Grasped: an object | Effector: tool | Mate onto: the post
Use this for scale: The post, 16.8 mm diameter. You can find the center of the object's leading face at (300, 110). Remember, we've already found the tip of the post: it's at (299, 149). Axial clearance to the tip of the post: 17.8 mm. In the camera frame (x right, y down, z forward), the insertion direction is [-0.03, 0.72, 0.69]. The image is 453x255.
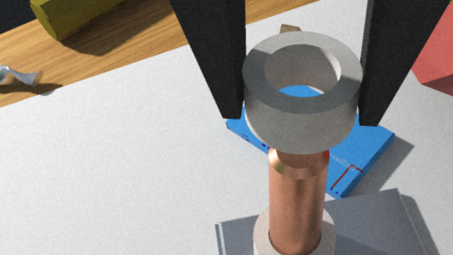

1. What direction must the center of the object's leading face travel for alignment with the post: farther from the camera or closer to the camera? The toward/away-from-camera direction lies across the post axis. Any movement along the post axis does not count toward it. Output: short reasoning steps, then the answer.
Leading end at (300, 110), post at (299, 149)
Gap along the axis ≈ 17.8 mm
Pushed straight on, it lands at (298, 155)
Its miss has a component of 6.5 px closer to the camera
Scale that way ≈ 2.96 px/mm
Offset = 6.5 / 2.96 = 2.2 mm
=> Farther
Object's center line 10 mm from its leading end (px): (301, 81)
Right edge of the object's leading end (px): (355, 113)
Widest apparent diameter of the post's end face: 47 px
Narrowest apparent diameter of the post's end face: 37 px
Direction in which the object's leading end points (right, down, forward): [-0.03, 0.72, 0.69]
